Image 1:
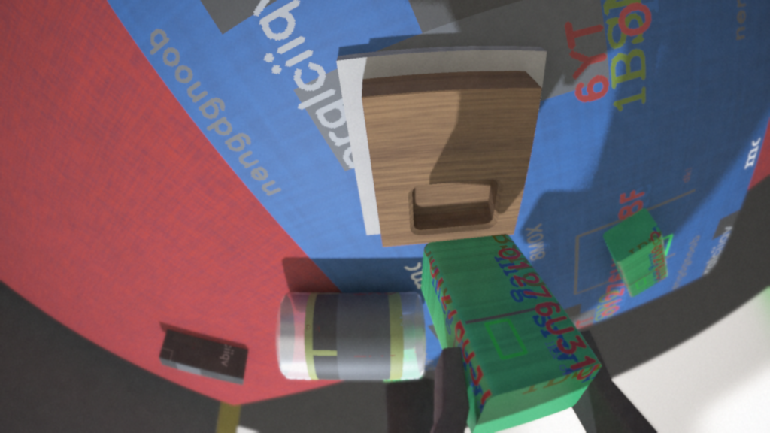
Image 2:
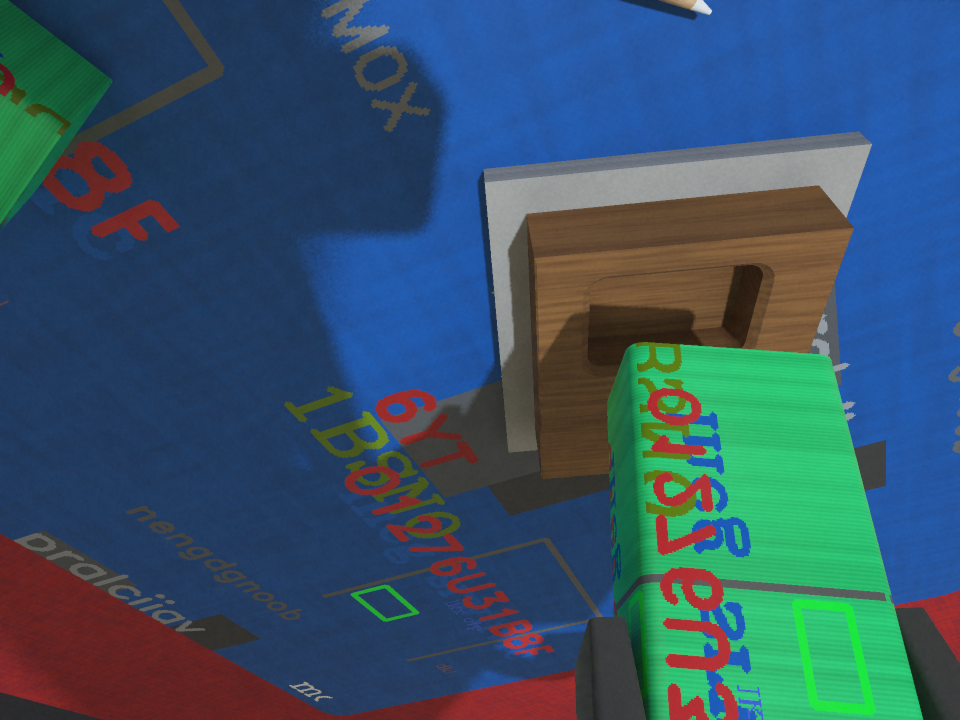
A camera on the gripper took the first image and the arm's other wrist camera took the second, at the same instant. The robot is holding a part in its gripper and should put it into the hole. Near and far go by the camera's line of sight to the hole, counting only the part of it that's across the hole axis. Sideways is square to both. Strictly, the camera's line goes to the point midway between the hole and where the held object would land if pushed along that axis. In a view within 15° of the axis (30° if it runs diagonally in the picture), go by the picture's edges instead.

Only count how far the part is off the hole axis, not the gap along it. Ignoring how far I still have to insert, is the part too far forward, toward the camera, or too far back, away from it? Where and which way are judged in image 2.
It's too far forward.
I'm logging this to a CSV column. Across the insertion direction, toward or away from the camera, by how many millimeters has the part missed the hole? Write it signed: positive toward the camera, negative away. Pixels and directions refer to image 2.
5.9
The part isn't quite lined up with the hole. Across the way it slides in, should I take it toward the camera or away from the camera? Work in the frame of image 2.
away
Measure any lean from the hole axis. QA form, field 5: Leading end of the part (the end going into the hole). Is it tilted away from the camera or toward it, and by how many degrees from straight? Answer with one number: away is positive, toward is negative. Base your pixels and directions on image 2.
-9°
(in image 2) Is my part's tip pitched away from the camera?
No.
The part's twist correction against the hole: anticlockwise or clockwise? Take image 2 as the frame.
The twist correction is anticlockwise.
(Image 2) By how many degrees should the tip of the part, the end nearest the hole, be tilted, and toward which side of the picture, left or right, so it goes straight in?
12° to the left
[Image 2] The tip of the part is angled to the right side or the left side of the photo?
It is angled to the right side.
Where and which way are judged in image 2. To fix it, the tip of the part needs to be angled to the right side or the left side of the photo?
It needs to be angled to the left side.
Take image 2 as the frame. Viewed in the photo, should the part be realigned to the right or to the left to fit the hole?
Left
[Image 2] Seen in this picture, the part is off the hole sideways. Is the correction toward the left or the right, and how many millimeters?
Toward the left, 2.4 mm
